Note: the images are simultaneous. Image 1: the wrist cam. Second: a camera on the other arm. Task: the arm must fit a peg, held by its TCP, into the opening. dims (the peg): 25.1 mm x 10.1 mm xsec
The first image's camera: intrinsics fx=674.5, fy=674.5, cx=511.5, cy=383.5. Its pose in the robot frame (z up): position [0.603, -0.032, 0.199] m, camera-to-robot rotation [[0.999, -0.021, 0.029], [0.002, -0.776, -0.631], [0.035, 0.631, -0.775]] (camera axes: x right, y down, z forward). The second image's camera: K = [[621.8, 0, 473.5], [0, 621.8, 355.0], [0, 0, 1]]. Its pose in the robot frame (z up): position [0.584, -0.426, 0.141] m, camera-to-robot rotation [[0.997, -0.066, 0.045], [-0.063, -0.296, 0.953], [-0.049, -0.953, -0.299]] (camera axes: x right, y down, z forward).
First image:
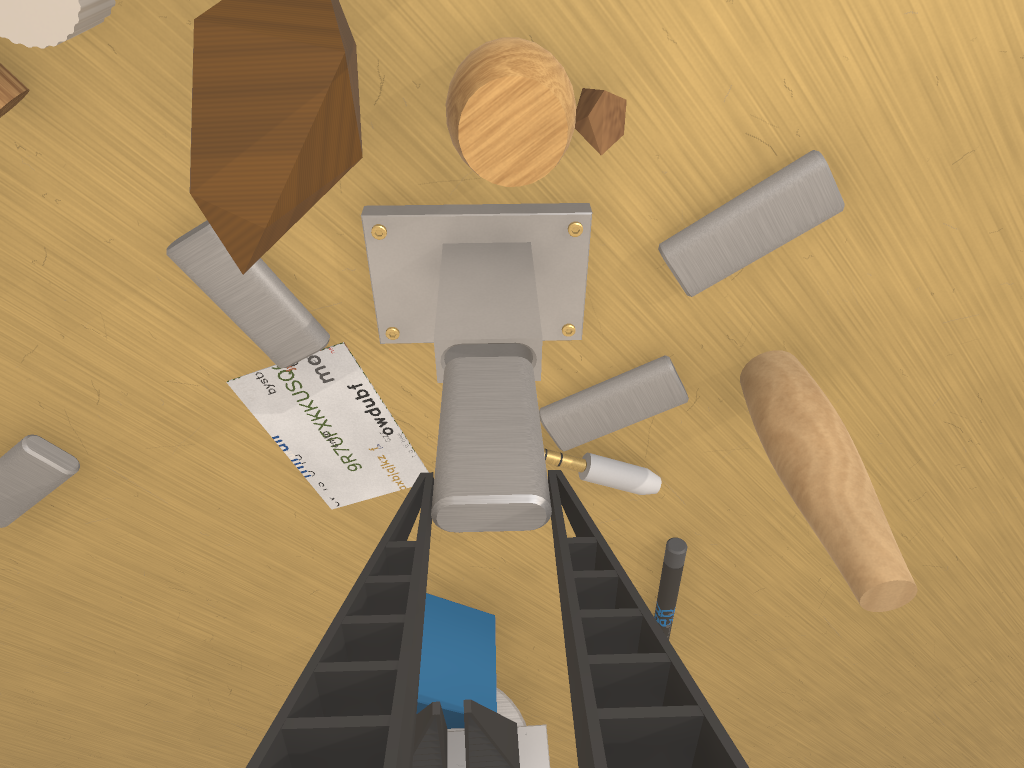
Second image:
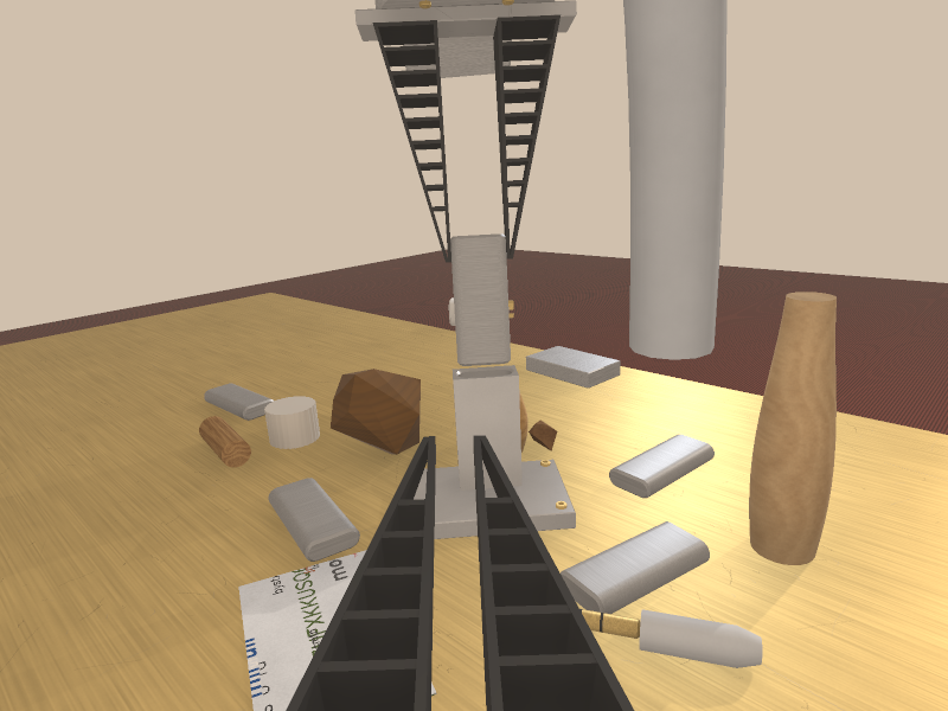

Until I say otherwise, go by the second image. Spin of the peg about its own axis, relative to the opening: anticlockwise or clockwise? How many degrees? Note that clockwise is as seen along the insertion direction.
0°
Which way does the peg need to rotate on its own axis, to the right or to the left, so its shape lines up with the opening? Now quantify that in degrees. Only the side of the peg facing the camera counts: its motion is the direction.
0°
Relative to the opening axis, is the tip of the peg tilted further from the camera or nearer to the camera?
nearer
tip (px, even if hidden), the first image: (488, 370)
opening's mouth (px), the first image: (488, 361)
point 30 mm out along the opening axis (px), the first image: (489, 433)
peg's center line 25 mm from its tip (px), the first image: (489, 421)
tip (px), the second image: (484, 363)
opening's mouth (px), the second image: (484, 372)
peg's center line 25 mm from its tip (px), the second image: (481, 310)
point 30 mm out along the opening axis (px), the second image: (481, 310)
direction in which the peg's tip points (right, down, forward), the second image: [0.05, 0.98, 0.18]
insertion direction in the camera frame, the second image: [0.05, 0.95, 0.30]
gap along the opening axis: 4.4 mm
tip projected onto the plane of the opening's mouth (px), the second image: (484, 372)
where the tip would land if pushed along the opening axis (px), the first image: (488, 360)
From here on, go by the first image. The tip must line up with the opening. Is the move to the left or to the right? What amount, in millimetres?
0.0 mm
